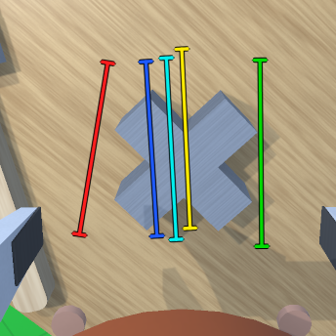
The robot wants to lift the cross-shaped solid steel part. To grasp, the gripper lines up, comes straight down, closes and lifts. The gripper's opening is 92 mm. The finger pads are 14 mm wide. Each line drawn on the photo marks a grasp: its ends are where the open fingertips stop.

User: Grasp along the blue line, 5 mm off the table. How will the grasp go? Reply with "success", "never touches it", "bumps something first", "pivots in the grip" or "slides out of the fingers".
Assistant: success
